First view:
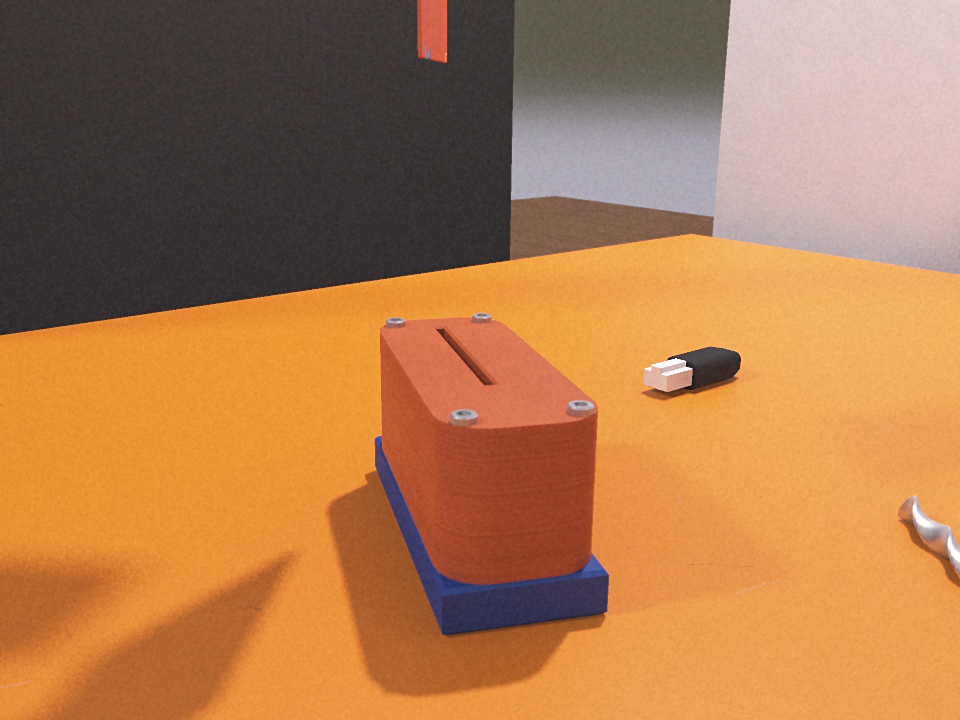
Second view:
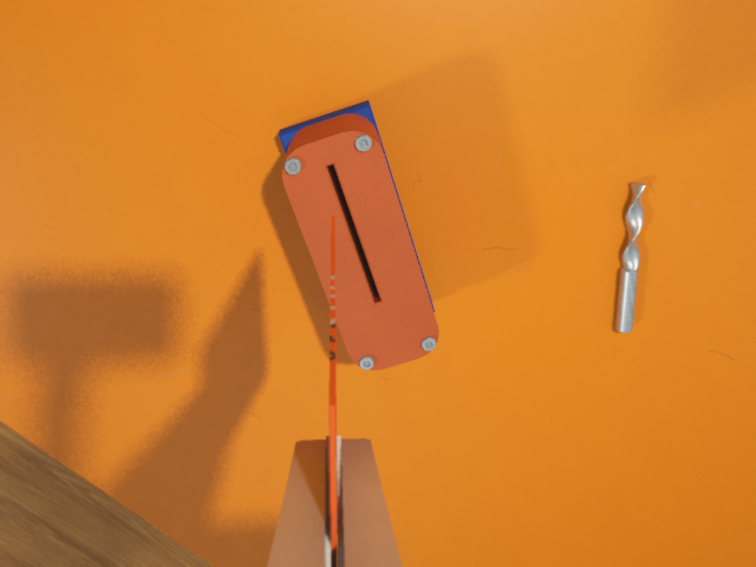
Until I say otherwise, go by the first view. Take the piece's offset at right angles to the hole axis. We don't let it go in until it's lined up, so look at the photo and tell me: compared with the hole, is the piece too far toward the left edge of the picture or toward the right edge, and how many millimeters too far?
Toward the left edge, 7.2 mm
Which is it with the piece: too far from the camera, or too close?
Too far from the camera, 5.0 mm.
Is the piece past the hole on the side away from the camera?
Yes
